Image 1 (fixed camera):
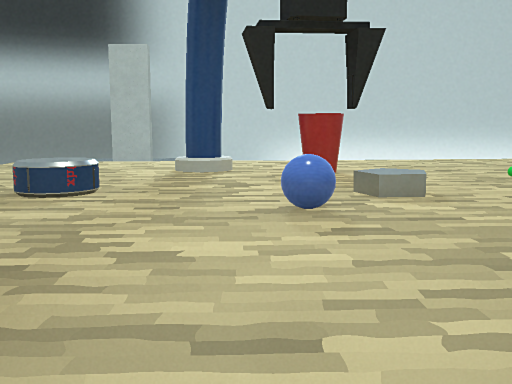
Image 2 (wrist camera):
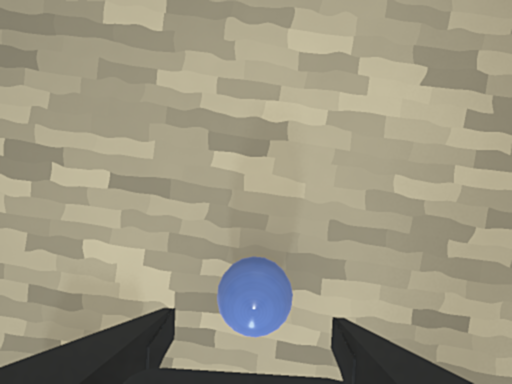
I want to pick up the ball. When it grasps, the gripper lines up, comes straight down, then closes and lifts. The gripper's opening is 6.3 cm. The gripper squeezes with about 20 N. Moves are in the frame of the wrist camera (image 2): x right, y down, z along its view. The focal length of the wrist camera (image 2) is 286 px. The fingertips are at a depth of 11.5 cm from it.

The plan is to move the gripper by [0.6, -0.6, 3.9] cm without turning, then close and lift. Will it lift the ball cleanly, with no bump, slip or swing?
No
